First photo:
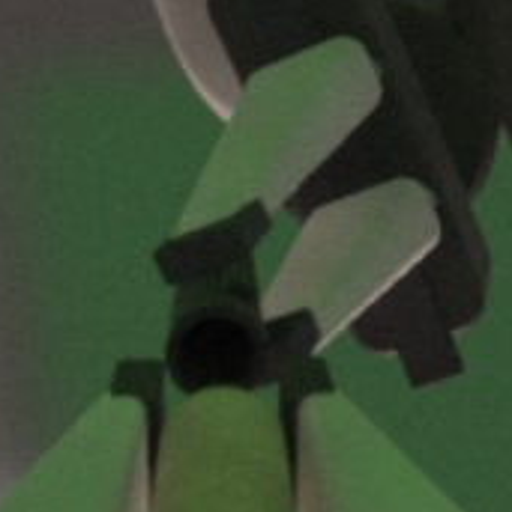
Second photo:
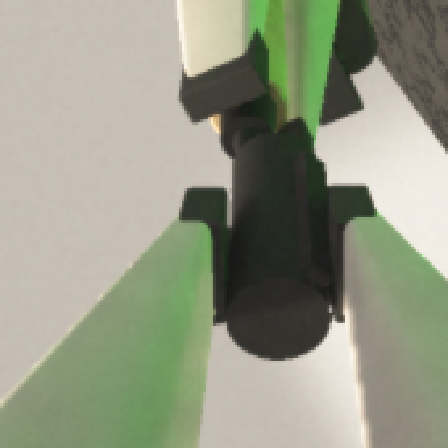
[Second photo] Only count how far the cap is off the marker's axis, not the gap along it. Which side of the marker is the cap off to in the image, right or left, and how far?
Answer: Right, 4.8 mm

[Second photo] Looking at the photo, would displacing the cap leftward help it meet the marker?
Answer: Yes

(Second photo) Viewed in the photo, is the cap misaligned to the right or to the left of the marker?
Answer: Right

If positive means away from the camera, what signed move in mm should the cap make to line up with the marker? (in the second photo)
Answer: +1.5 mm

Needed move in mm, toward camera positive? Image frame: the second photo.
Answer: -1.5 mm

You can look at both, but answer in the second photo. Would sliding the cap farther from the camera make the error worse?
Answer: No
